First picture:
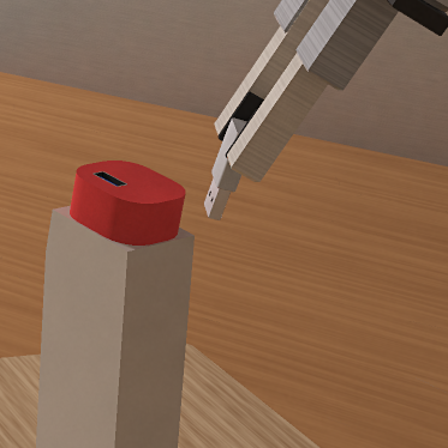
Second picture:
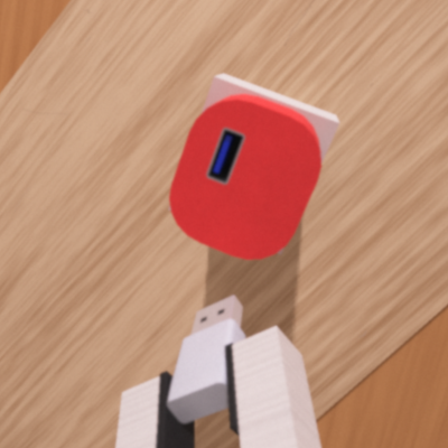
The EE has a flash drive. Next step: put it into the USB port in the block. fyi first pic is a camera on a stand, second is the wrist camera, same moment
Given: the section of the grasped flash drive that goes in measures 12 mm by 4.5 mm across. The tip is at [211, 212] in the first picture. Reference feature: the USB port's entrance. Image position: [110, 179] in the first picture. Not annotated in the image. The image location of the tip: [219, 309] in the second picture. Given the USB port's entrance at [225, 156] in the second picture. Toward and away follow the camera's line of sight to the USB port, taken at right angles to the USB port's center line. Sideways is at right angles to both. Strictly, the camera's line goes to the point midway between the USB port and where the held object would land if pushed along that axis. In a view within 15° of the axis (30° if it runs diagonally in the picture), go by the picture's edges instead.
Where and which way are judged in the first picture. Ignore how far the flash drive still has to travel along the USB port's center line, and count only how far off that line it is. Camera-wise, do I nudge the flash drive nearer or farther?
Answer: farther
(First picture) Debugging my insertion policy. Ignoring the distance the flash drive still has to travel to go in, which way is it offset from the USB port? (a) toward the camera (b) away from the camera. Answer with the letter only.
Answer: a
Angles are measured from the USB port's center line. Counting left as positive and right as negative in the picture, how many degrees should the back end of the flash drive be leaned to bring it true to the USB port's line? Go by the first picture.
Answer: 8°
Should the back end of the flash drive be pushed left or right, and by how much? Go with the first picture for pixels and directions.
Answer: Left, 8°
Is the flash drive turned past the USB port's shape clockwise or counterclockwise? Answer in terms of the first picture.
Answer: clockwise
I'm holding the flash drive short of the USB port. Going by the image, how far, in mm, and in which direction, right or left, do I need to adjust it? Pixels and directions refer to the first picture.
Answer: 37.8 mm, left
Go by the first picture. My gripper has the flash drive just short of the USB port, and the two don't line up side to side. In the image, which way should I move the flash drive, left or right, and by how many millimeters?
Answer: Left, 37.8 mm
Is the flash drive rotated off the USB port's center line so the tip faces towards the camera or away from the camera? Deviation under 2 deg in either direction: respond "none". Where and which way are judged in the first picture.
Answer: none
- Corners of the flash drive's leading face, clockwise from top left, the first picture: [203, 203], [215, 206], [220, 221], [208, 218]
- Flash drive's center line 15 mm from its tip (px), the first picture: [225, 174]
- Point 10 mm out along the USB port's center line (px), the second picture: [219, 164]
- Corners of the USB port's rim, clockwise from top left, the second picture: [224, 129], [243, 136], [225, 182], [207, 175]
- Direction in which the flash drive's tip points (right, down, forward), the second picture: [0.16, -0.42, 0.89]
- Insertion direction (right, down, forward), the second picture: [0.21, -0.29, 0.93]
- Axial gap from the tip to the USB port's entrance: 0.6 mm
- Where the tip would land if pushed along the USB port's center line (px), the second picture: [219, 308]
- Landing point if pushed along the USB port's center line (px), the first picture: [211, 214]
